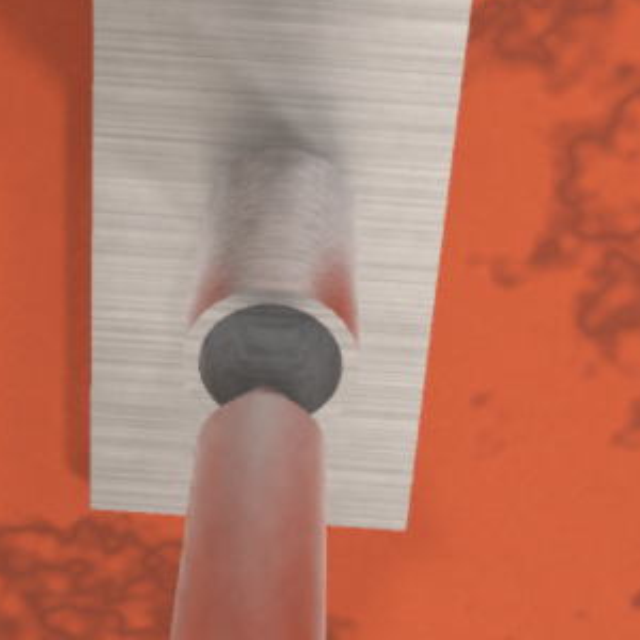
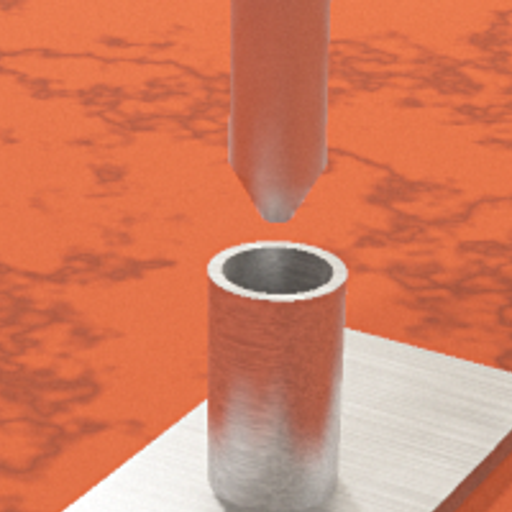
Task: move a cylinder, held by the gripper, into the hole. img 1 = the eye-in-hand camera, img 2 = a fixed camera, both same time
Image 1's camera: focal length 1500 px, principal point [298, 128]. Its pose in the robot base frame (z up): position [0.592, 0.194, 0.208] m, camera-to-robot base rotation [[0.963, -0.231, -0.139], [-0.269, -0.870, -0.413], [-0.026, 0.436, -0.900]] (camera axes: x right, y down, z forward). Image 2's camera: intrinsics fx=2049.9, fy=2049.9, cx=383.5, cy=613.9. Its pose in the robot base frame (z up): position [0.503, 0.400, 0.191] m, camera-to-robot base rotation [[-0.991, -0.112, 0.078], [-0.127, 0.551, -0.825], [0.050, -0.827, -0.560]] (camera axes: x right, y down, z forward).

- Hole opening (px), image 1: [270, 365]
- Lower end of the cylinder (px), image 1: [264, 403]
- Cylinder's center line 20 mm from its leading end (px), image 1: [257, 510]
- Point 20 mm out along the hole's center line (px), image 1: [263, 462]
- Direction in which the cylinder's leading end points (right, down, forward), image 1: [0.02, -0.43, 0.90]
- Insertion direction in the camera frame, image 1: [0.03, -0.44, 0.90]
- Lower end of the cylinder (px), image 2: [276, 217]
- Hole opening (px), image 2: [277, 270]
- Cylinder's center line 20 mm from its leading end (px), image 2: [278, 99]
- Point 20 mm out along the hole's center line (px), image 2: [280, 156]
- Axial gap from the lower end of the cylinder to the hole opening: 10.1 mm
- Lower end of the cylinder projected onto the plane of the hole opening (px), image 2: [275, 273]
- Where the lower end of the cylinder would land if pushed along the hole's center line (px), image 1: [268, 356]
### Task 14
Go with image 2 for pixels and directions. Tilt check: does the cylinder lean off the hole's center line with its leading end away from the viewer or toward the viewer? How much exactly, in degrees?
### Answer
0°
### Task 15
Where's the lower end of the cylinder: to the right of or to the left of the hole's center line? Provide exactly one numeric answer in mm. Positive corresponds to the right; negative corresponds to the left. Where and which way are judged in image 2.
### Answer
-0.3
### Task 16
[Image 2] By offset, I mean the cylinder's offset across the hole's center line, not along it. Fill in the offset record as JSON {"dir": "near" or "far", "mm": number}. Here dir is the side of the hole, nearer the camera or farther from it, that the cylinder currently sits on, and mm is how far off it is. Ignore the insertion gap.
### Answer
{"dir": "near", "mm": 1.4}
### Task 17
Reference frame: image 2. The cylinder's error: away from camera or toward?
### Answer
Toward the camera.
